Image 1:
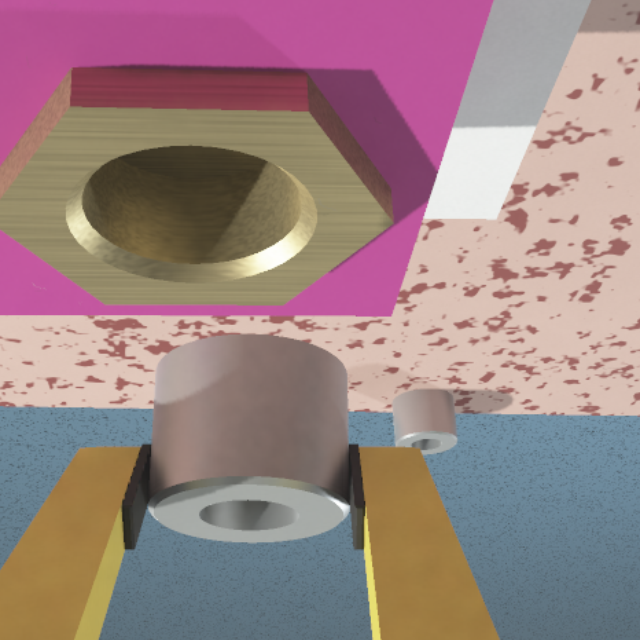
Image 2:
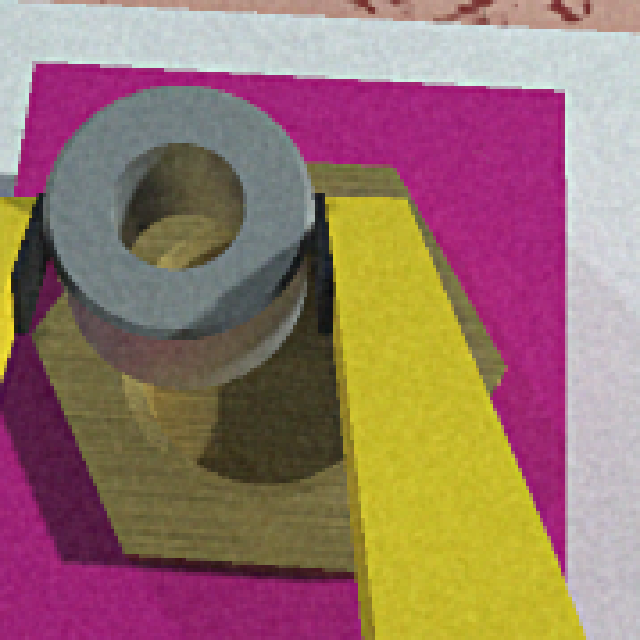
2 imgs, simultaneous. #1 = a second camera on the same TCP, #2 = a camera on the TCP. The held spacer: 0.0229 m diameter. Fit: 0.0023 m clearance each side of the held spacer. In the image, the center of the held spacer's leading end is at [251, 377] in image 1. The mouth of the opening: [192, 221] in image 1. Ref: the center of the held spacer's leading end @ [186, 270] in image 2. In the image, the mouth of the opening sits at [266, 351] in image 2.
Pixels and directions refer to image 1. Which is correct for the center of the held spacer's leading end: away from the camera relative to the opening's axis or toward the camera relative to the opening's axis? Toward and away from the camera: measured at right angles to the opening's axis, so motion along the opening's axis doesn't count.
Away
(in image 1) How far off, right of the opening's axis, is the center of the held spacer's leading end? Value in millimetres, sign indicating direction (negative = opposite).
7
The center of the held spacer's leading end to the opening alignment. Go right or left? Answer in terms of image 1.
Left
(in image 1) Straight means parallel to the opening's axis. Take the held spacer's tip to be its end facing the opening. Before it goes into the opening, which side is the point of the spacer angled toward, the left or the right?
It's angled toward the right.
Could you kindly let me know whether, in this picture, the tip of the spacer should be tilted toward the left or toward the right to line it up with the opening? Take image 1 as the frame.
The tip should be tilted toward the left.
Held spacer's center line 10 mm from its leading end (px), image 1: [250, 455]
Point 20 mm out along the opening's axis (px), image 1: [192, 366]
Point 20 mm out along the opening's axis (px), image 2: [259, 294]
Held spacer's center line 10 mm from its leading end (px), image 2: [181, 234]
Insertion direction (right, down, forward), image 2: [0.04, 0.40, 0.92]
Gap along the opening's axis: 21 mm
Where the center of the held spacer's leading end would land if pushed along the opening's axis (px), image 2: [201, 331]
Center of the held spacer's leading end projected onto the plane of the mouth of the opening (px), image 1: [248, 229]
